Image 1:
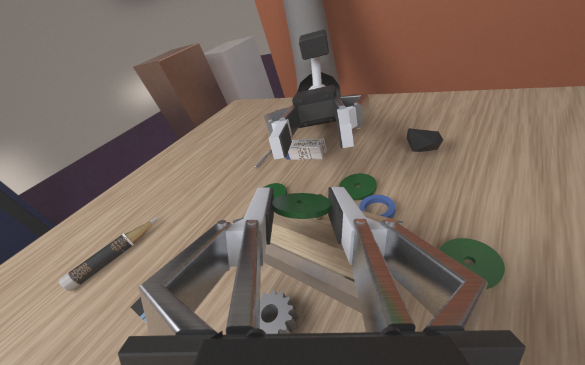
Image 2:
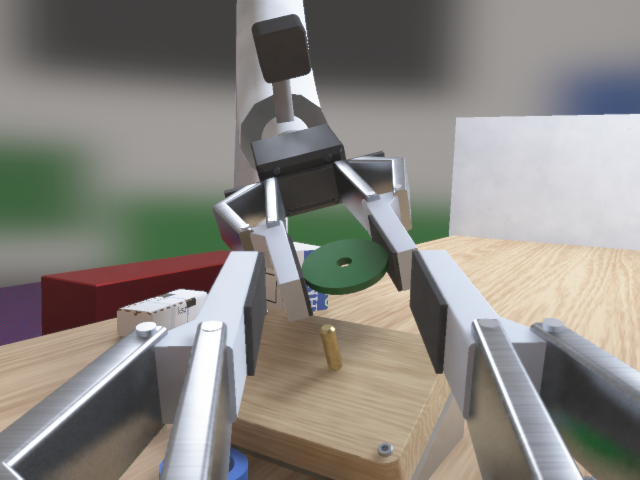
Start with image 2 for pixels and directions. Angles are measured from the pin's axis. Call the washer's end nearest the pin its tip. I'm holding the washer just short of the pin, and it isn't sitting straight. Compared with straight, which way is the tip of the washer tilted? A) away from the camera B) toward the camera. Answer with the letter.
A
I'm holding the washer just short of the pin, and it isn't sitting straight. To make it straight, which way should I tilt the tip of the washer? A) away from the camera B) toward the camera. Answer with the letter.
B
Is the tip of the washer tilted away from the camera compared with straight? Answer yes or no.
yes
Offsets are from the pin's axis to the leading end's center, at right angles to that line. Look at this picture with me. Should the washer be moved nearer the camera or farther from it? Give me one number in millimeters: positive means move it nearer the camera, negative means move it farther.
+36 mm
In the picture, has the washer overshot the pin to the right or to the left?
It has overshot to the right.
